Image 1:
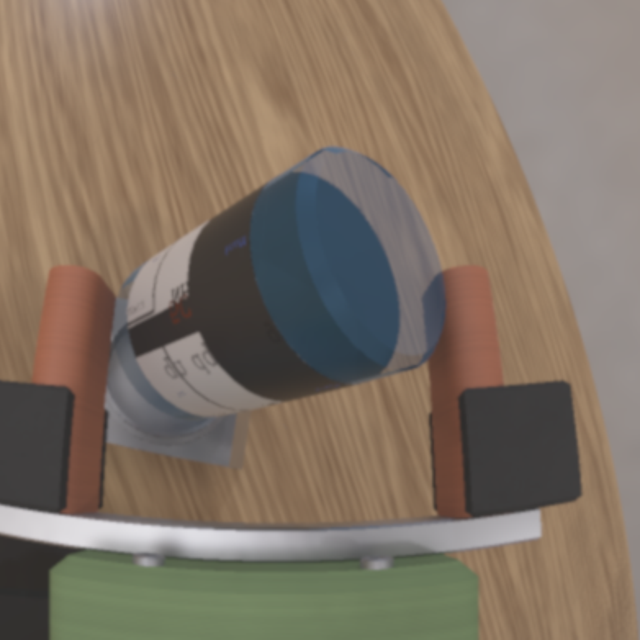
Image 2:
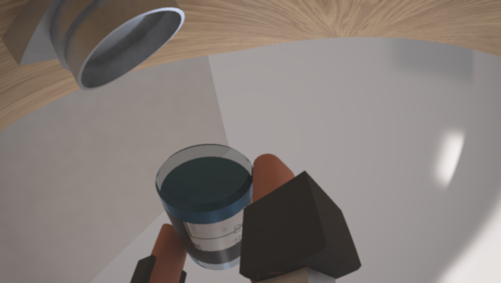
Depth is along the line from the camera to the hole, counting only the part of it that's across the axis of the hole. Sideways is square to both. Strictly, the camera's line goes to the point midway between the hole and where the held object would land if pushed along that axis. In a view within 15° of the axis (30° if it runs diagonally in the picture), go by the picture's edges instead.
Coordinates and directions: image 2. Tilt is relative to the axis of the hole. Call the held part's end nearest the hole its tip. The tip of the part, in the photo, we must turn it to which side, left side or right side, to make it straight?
left

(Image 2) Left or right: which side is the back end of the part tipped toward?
Left

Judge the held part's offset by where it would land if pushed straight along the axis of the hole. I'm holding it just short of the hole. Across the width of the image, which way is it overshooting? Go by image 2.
To the left.

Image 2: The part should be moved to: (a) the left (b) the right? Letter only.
b

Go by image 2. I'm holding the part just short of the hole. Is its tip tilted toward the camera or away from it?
Toward the camera.
